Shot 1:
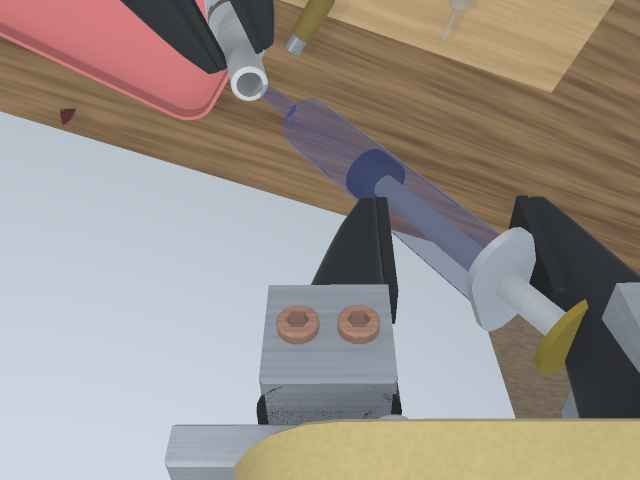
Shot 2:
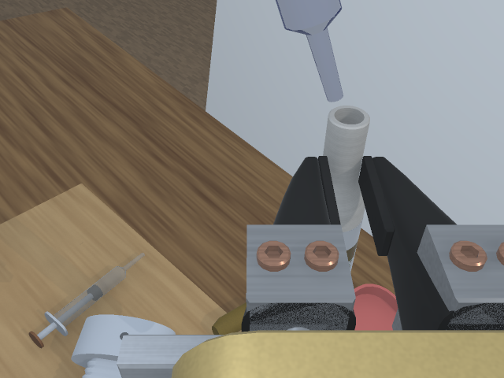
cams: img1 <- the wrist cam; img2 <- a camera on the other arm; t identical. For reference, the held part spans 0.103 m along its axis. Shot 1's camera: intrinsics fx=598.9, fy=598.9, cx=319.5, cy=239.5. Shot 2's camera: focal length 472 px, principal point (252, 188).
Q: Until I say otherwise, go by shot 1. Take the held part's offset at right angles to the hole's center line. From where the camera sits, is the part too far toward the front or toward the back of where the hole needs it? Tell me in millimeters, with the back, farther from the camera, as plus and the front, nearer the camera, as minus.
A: +1 mm

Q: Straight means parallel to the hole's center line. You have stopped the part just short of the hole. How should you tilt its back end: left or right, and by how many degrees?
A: Left, 21.3°

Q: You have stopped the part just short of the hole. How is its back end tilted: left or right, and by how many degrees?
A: Right, 21.3°

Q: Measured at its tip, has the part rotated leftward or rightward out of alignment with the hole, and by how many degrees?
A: Leftward, 21.3°

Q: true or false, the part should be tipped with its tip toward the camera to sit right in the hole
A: false

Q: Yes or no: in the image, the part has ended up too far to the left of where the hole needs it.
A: No

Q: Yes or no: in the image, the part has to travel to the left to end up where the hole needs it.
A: Yes

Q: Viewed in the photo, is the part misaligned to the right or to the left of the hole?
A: Right
